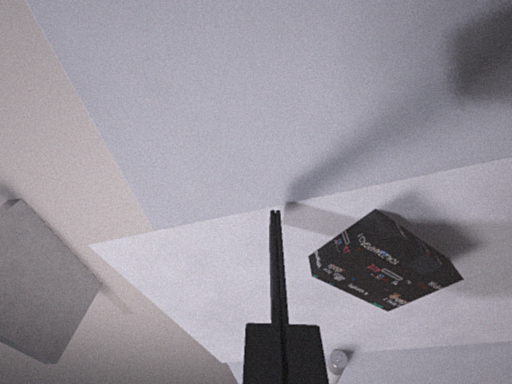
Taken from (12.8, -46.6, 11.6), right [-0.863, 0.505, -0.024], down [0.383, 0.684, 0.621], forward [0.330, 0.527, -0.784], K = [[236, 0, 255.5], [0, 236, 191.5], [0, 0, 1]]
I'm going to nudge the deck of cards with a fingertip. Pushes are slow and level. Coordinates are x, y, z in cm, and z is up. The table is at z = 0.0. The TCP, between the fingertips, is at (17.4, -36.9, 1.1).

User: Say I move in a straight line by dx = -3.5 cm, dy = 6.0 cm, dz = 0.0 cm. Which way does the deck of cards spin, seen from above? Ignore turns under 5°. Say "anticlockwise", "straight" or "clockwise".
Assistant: straight
